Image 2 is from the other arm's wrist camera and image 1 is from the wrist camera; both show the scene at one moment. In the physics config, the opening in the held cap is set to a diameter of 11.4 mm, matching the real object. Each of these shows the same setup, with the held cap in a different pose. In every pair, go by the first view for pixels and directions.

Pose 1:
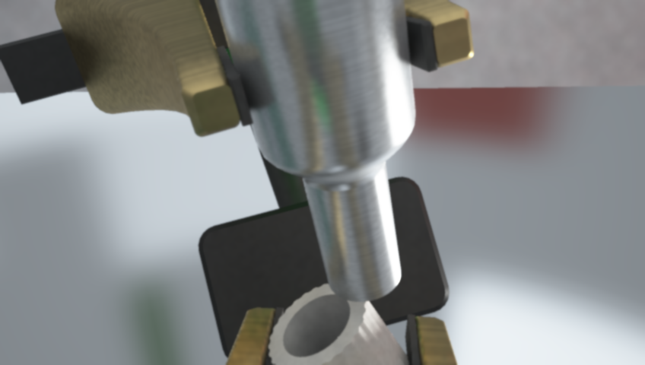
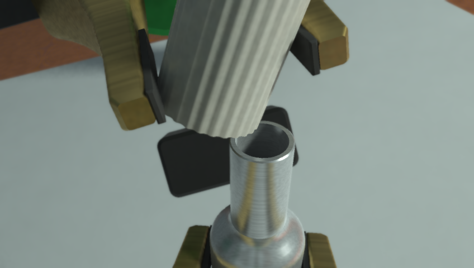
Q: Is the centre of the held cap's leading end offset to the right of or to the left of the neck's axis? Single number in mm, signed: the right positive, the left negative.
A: -8.4
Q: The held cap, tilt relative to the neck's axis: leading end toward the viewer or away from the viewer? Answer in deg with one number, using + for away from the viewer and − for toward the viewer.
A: 7
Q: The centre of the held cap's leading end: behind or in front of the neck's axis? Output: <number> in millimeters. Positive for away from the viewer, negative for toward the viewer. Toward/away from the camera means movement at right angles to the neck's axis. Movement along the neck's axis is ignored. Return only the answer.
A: -1.6
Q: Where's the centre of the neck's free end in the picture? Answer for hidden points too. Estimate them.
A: [364, 275]
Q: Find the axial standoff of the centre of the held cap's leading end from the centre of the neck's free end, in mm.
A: 5.7 mm

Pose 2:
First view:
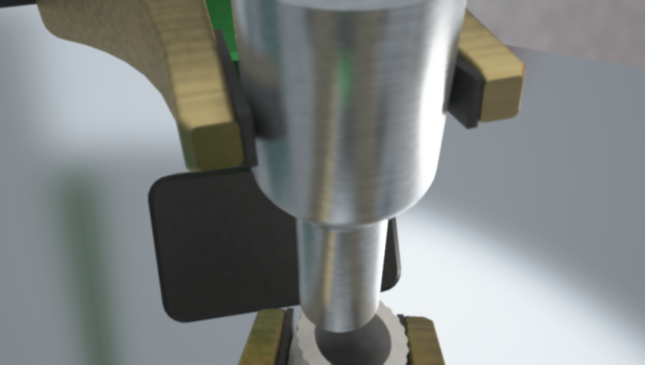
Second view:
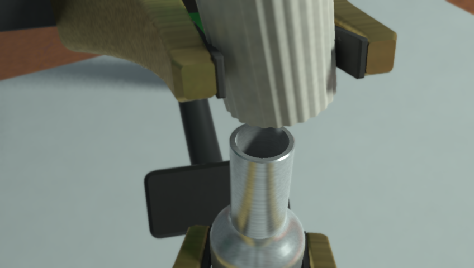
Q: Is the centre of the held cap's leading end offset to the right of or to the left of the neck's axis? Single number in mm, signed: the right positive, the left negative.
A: 2.2
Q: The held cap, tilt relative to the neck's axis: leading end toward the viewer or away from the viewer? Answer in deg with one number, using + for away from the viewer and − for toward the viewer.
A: 0
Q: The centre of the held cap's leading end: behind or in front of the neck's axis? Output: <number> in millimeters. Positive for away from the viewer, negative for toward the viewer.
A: -0.1
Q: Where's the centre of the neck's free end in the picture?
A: [339, 298]
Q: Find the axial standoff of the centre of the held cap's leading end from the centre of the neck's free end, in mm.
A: 9.0 mm

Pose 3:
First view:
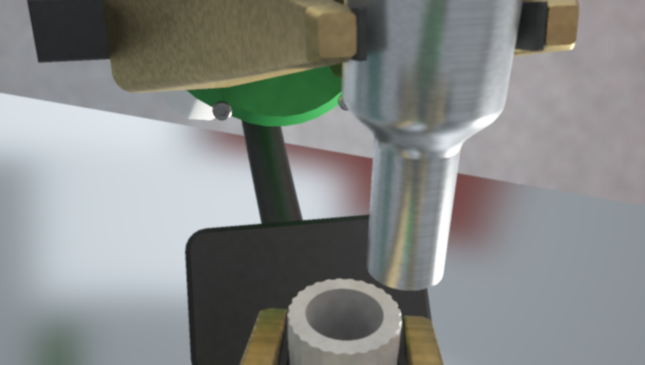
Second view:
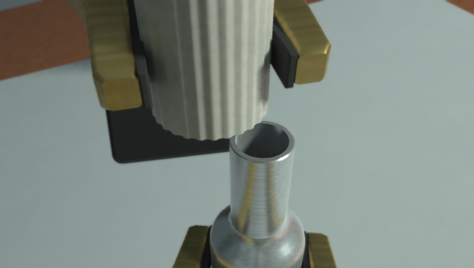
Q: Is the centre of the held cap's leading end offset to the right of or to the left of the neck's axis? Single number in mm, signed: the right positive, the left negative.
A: -8.0
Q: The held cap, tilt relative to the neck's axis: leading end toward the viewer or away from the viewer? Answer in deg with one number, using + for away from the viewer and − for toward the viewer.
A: 0
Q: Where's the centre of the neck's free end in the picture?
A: [404, 267]
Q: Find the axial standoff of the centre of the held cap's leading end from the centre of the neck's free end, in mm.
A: 8.2 mm

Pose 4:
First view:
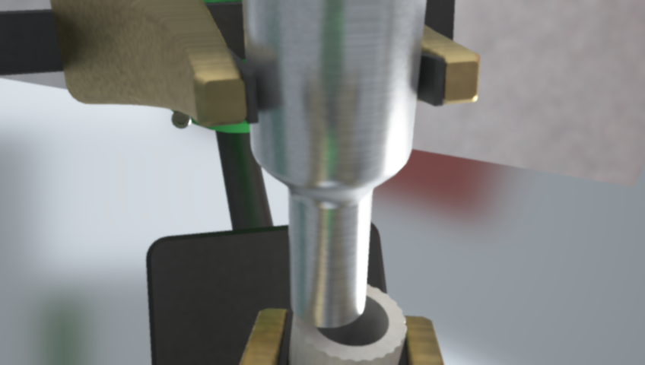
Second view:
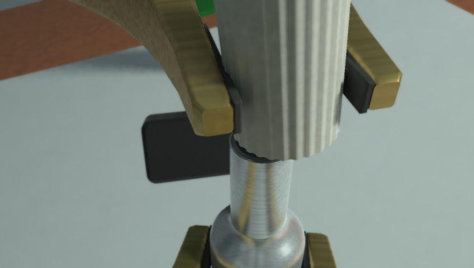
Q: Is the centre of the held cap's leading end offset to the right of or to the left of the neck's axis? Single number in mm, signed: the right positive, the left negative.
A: 3.3
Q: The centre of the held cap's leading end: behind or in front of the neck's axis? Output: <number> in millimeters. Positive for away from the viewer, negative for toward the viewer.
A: 0.8
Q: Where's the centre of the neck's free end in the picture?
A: [327, 302]
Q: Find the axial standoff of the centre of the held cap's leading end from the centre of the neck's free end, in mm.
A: 3.3 mm

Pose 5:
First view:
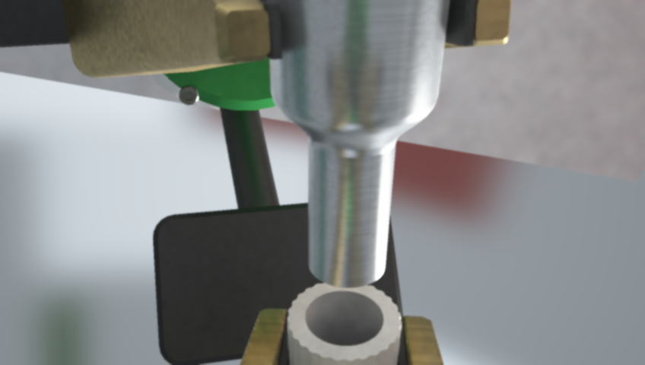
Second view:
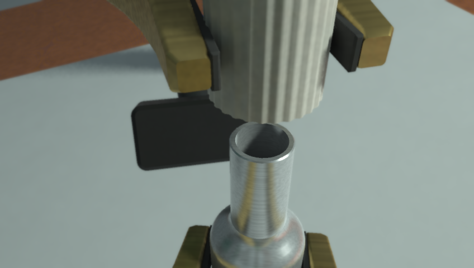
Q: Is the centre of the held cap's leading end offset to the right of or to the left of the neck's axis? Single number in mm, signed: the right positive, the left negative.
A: 0.0
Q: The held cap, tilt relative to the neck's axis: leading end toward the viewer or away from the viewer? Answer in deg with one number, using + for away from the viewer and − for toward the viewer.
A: 0
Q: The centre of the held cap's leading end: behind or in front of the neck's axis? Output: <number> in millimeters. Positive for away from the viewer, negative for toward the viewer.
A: 0.0
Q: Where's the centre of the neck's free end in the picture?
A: [346, 263]
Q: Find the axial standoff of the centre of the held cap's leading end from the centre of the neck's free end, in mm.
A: 9.6 mm
